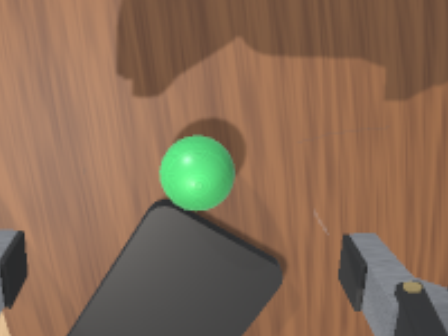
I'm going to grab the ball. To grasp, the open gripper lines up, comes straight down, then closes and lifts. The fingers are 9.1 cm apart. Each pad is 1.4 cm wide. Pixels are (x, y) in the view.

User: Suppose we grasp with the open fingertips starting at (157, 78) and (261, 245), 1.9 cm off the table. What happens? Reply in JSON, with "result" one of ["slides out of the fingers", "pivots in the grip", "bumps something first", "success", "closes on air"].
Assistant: {"result": "success"}
